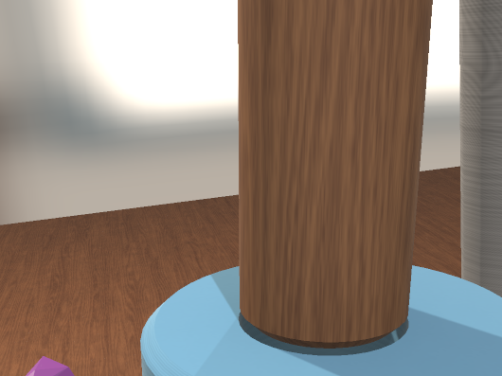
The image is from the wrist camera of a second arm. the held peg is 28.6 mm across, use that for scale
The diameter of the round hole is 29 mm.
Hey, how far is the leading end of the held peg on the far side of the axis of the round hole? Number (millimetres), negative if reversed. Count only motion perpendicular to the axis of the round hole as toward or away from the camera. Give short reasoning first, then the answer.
Tip at (323, 316), round hole at (323, 317)
Gap along the axis ≈ 0.1 mm
Pushed straight in, it lands at (323, 317)
Its miss has a component of 0.0 px away from the camera
Scale that way ≈ 2.33 px/mm
Offset = 0.0 / 2.33 = 0.0 mm
Answer: 0.0

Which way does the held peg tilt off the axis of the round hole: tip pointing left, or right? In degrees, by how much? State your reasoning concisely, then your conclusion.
Tip at (323, 316)
30 mm back along its center line: (330, 141)
If it were straight, that would be at (330, 141)
The difference has a component of 0.0 px right
At about 6.37 px/mm, that's 0.0 / 6.37 = 0.0 mm
Its tail end leans asin(0.0 / 30) = 0° that way
Answer: 0 degrees

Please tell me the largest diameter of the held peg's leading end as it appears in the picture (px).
144 px

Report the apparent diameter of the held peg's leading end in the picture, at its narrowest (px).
57 px

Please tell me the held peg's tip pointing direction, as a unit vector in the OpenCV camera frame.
[-0.03, 0.94, 0.33]

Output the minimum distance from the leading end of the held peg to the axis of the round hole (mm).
0.0 mm

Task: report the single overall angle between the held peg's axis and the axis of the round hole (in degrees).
0 degrees
